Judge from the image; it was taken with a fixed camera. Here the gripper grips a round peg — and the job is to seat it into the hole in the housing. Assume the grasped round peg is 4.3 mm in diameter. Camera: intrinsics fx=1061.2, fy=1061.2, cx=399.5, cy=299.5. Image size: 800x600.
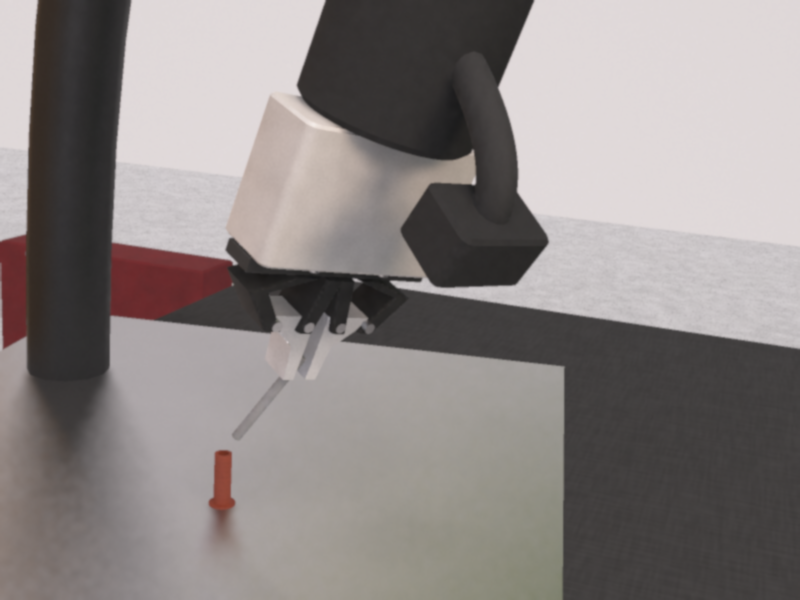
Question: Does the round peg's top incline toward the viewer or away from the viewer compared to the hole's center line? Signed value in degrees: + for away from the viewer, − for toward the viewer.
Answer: -6
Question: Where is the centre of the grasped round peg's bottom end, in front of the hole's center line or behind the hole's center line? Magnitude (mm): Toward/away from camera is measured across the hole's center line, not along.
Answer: in front, 8.5 mm
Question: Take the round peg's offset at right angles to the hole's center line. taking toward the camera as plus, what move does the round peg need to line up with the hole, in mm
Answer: -8.5 mm
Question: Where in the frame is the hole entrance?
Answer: (223, 453)
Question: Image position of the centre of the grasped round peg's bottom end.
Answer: (235, 437)
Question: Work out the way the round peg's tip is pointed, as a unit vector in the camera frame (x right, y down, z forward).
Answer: [-0.63, 0.75, 0.21]
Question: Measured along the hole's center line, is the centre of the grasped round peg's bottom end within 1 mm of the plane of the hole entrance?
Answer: no
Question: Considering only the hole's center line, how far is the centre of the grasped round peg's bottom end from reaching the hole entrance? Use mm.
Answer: 10.7 mm
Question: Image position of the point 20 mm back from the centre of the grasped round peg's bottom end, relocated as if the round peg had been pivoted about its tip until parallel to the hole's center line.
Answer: (236, 392)
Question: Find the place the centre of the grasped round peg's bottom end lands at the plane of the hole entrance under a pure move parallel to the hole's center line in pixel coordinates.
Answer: (234, 461)
